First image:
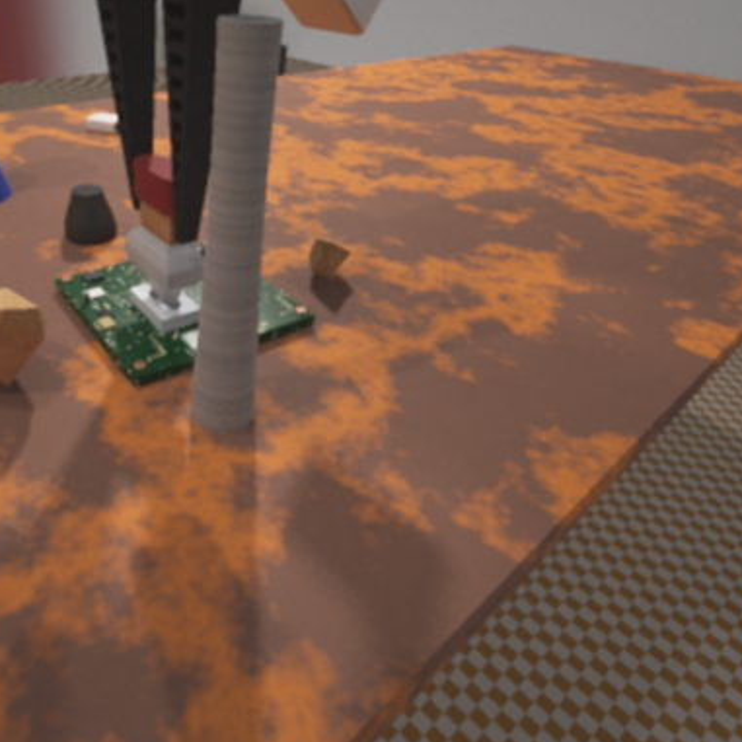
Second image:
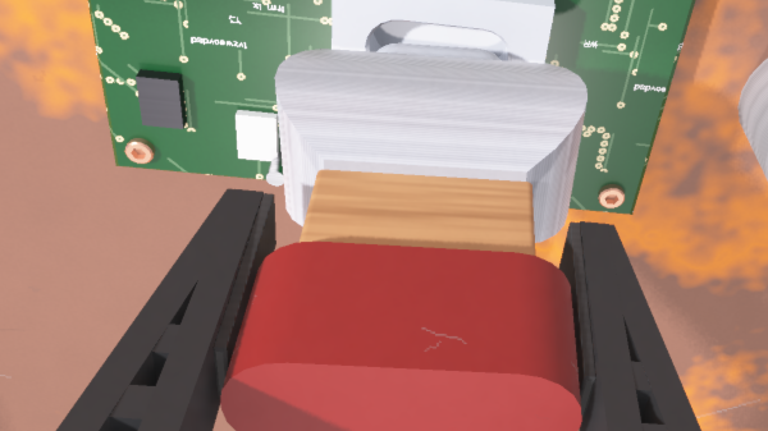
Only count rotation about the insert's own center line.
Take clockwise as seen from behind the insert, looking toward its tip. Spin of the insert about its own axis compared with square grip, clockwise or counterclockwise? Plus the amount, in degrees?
Counterclockwise, 2.7 degrees
